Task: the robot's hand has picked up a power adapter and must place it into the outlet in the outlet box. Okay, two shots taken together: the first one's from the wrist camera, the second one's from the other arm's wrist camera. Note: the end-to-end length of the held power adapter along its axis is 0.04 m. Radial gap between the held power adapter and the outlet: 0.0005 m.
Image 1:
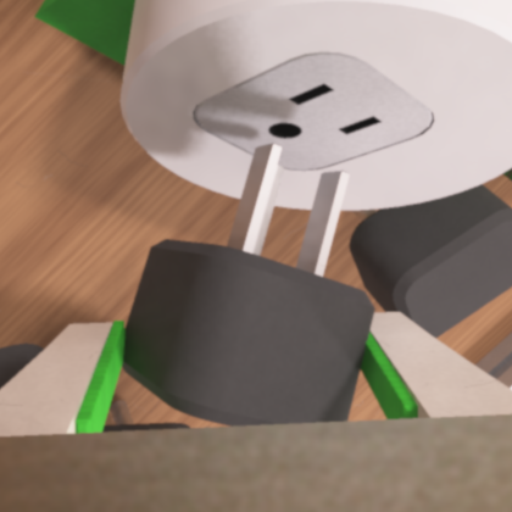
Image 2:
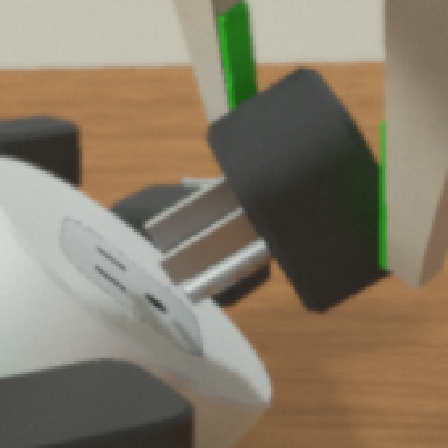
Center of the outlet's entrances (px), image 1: (311, 120)
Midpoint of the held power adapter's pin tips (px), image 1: (287, 160)
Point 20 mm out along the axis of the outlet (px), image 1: (309, 233)
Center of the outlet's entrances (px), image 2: (132, 284)
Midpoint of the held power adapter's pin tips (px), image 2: (172, 274)
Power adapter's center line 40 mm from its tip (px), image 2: (367, 157)
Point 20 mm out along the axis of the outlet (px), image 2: (201, 203)
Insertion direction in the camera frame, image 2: [-0.60, 0.71, 0.37]
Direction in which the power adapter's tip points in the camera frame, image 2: [-0.82, 0.49, 0.28]
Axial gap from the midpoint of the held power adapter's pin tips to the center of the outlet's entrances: 6.4 mm
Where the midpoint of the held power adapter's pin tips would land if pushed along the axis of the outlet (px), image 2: (150, 299)
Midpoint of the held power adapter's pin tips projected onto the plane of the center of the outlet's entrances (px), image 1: (289, 127)

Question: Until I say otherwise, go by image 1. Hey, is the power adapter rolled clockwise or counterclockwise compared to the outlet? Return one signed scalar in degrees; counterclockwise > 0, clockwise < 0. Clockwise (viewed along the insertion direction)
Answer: 17

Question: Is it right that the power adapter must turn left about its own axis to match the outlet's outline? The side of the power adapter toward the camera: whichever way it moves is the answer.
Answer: No

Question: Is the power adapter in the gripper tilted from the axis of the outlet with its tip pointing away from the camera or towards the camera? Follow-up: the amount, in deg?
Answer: Towards, 13°

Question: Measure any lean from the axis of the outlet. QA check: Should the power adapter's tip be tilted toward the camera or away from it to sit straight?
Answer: The tip should be tilted 13° away from the camera.

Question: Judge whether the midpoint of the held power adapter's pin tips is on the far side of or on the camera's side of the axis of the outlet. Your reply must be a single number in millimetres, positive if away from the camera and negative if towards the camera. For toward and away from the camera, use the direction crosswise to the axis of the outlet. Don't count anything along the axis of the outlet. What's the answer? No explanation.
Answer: 2.6

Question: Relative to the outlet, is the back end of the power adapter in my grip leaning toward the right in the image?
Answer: No

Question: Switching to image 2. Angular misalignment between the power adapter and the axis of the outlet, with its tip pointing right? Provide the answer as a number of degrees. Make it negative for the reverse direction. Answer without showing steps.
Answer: -18

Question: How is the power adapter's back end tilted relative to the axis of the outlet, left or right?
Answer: Right
